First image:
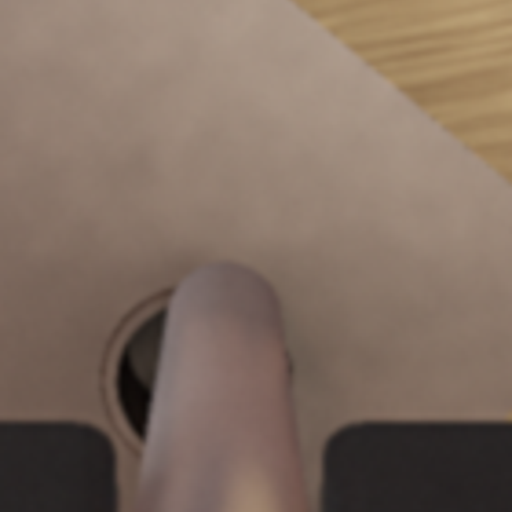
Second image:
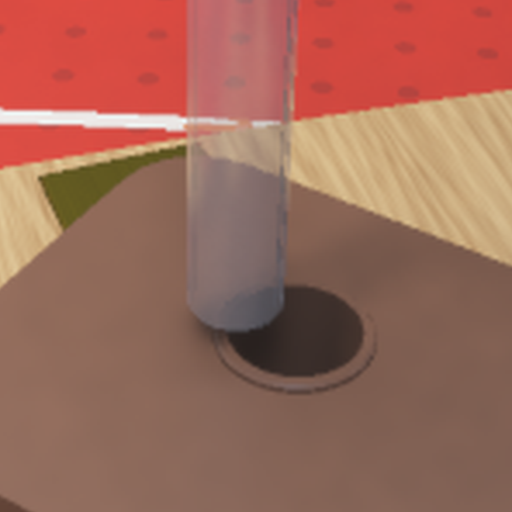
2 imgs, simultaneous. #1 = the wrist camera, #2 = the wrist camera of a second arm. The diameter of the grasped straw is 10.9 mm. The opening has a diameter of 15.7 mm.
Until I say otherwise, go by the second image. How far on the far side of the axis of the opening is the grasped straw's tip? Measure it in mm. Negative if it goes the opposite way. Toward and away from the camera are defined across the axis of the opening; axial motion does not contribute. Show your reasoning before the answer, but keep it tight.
Tip at [235, 298], opening at [295, 329]
Gap along the axis ≈ 2.9 mm
Pushed straight in, it lands at [234, 317]
Its miss has a component of 9.5 px further from the camera
Scale that way ≈ 5.82 px/mm
Offset = 9.5 / 5.82 = 1.6 mm
Answer: 1.6
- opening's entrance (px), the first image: [196, 382]
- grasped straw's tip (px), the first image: [225, 319]
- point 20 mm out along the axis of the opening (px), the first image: [194, 418]
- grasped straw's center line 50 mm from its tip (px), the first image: [223, 408]
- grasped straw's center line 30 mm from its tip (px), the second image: [240, 73]
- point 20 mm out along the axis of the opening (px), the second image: [303, 188]
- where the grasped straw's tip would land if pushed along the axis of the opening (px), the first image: [225, 314]
